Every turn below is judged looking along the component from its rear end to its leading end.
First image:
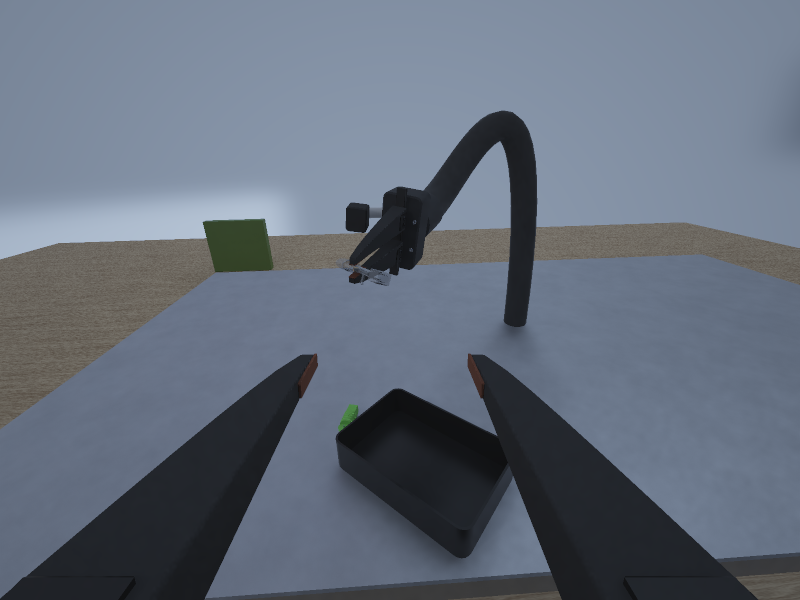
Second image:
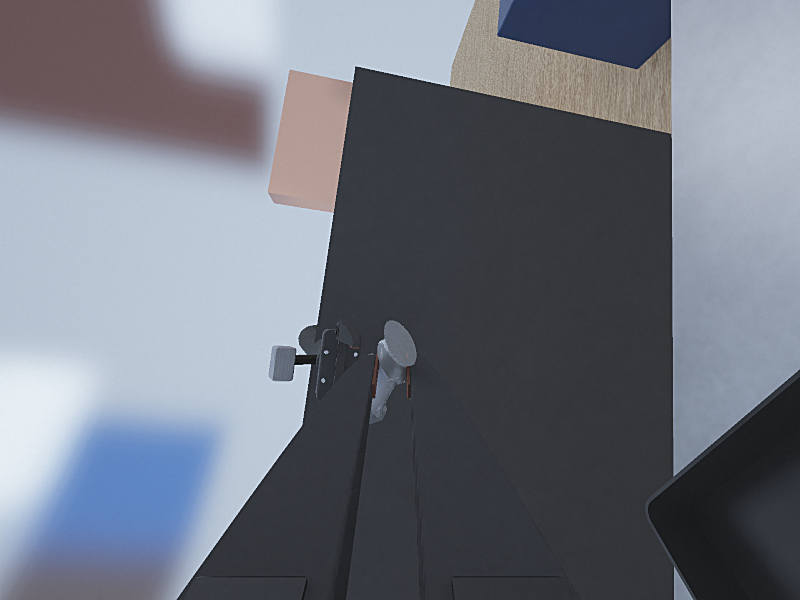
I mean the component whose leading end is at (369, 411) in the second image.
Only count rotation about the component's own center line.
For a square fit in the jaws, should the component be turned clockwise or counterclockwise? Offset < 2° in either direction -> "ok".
clockwise
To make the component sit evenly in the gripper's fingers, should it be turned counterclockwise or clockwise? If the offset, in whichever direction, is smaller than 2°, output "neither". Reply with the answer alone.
clockwise
